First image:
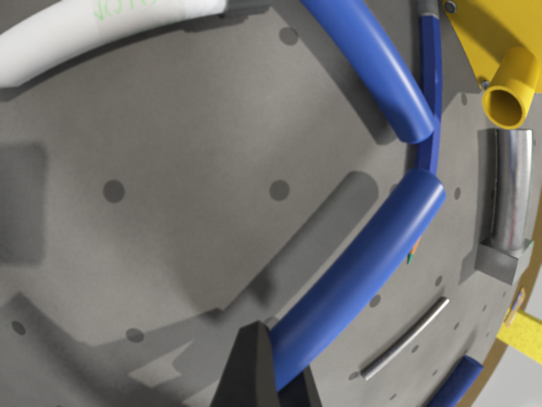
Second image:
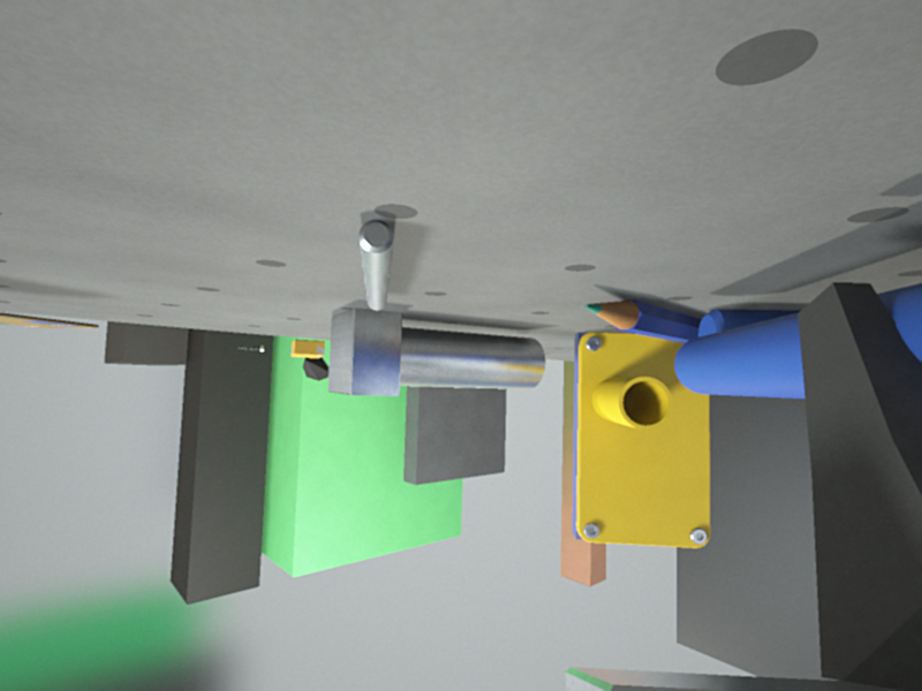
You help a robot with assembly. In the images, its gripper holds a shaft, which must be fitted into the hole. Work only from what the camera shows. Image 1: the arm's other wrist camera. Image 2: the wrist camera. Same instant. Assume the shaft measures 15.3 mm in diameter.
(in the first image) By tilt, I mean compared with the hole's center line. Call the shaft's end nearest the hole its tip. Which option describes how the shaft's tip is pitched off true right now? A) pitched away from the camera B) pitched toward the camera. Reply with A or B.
B
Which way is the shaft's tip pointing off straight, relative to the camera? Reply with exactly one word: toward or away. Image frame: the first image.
toward
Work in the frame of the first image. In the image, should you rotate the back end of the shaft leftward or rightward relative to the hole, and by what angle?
Leftward, 2°
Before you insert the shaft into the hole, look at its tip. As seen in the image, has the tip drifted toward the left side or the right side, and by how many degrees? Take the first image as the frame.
The left side, 2 degrees
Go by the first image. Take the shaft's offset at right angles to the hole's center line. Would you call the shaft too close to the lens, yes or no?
No
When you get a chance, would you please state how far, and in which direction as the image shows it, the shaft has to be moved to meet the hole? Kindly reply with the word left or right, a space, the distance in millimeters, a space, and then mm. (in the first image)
right 9 mm
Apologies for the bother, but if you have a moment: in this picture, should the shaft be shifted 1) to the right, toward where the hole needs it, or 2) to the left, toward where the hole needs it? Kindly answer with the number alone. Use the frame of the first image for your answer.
1
